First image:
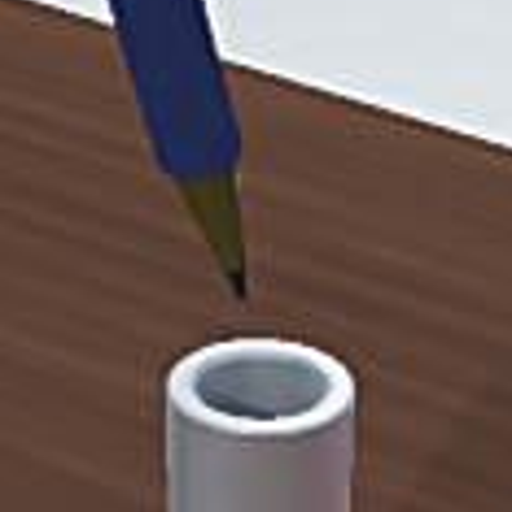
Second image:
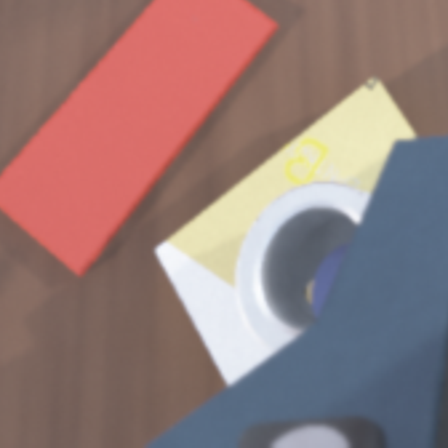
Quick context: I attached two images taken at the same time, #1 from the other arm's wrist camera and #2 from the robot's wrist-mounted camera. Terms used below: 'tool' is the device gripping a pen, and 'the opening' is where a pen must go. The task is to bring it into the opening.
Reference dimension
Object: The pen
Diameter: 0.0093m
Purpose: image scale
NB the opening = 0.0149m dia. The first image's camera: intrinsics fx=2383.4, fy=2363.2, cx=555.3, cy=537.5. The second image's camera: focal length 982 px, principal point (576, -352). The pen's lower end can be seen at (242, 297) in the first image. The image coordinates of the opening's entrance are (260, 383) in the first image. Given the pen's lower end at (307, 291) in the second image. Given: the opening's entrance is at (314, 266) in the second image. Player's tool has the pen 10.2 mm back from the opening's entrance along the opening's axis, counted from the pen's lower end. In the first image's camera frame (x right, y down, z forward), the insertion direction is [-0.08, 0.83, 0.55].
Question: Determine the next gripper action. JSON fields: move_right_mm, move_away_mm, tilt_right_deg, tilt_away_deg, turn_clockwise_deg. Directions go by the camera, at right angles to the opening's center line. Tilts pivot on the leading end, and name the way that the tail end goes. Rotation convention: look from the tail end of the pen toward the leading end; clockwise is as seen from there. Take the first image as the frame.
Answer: {"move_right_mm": 2.2, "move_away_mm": -1.9, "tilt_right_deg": 12, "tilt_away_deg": 14, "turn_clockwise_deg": 0}
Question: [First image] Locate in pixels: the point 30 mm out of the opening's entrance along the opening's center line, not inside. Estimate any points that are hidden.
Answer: (264, 144)
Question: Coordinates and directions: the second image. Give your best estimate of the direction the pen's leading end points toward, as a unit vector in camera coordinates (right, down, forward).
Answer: [-0.45, 0.50, 0.74]
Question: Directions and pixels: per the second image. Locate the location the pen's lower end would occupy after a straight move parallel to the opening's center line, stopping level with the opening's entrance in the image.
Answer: (313, 291)
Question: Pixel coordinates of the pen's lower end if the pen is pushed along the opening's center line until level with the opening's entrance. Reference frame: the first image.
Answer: (241, 375)
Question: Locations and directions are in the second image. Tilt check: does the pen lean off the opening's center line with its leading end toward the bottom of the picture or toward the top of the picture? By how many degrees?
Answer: down, 1 degree
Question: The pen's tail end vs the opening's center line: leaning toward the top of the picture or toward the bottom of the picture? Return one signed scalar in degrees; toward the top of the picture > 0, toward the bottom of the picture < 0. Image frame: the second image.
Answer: 1
